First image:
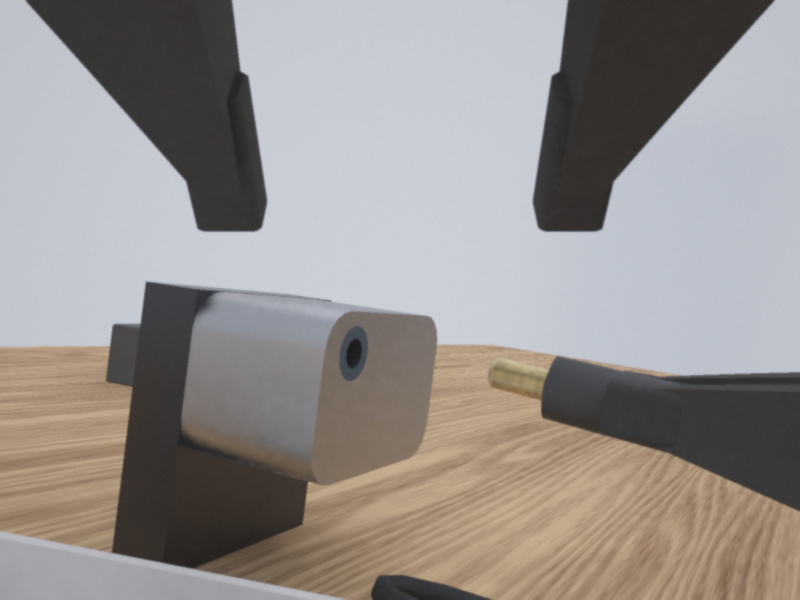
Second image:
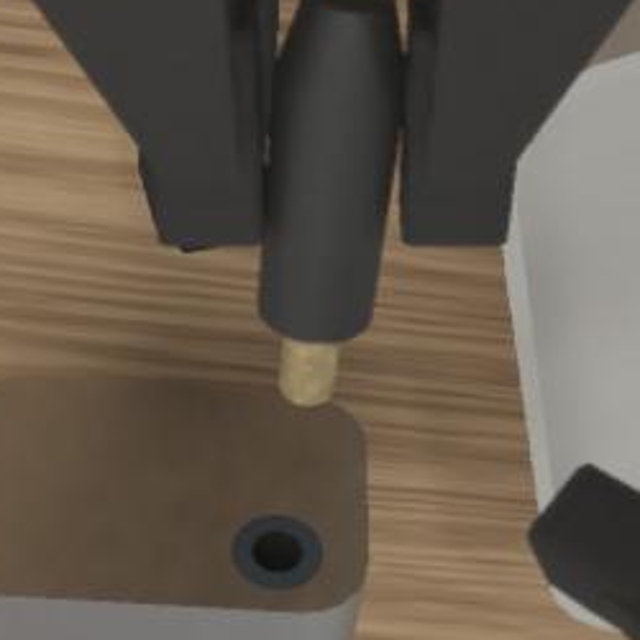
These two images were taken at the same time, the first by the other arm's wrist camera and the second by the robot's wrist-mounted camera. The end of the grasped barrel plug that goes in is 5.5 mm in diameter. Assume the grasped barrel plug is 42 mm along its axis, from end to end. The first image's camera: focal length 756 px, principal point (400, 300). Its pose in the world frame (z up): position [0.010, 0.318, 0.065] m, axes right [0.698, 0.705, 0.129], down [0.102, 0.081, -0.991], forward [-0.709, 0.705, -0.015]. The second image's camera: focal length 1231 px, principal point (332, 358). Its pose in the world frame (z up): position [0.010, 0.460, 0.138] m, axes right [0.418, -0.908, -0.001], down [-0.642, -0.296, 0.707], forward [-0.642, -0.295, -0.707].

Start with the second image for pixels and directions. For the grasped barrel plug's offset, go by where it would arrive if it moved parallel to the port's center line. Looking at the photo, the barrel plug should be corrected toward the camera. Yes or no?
No
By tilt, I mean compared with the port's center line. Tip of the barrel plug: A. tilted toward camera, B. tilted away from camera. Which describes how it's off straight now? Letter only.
A
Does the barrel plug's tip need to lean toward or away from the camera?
It needs to lean away from the camera.
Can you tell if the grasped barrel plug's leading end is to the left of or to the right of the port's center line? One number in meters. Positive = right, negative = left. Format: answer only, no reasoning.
0.0010
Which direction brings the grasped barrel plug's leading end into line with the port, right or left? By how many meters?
left, 0.0010 m
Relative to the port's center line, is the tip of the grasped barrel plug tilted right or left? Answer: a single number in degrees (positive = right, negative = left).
1
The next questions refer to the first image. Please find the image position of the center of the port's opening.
(354, 353)
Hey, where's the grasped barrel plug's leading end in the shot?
(491, 371)
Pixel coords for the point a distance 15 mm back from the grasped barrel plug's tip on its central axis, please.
(574, 393)
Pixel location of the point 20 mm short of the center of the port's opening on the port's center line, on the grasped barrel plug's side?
(447, 370)
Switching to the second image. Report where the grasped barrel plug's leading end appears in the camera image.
(305, 392)
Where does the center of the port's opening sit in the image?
(277, 551)
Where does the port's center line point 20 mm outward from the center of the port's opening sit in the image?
(290, 440)
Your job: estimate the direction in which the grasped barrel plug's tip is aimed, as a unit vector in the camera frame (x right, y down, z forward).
[-0.10, 0.76, 0.65]
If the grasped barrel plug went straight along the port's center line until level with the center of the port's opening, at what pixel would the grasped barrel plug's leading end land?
(284, 560)
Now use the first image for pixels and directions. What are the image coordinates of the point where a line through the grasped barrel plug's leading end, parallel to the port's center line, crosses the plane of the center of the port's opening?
(352, 347)
